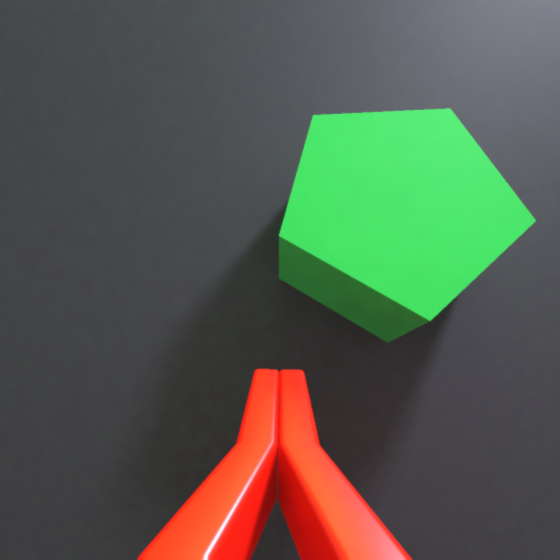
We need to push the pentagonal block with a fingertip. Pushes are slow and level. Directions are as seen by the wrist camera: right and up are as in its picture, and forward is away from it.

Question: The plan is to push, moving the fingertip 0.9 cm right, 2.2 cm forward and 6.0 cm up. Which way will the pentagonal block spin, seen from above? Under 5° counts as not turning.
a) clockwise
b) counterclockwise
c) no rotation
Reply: a

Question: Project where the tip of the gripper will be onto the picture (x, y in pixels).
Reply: [306, 199]

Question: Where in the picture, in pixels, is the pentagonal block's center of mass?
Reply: [383, 221]

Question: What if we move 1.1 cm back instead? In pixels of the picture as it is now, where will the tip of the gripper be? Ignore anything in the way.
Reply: [278, 415]

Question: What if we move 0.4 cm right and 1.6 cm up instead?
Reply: [294, 338]

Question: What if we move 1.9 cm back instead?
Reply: [278, 430]
